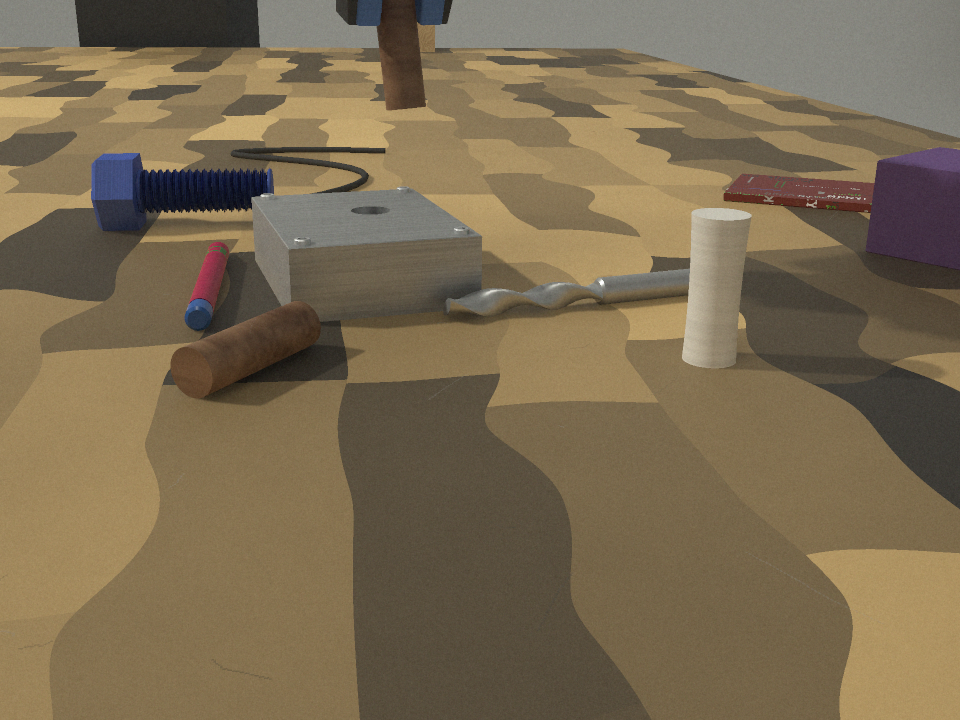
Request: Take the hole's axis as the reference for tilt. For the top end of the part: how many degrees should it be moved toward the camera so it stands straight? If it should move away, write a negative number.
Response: +6°
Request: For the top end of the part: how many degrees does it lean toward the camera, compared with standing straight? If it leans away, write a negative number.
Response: -6°
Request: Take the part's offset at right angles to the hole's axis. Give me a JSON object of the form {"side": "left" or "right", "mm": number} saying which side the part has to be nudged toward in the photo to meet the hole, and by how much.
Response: {"side": "left", "mm": 14}
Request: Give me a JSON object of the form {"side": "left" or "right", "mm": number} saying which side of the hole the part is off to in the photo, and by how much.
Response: {"side": "right", "mm": 14}
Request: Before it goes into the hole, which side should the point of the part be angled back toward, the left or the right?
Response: It should be angled back toward the left.
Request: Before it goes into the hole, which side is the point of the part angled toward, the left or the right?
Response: It's angled toward the right.
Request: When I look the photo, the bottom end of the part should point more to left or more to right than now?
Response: left
